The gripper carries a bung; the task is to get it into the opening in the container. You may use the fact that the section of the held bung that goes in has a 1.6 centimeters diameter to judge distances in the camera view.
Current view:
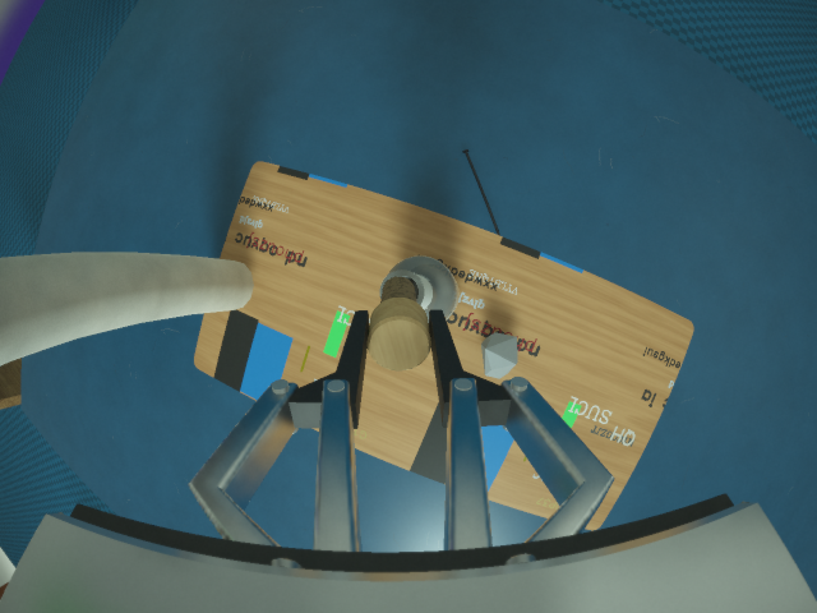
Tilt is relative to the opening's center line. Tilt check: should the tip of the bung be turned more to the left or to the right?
right
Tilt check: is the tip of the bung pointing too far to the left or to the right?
left
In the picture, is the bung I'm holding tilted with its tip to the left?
Yes
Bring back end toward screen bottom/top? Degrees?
Toward screen top, 24°
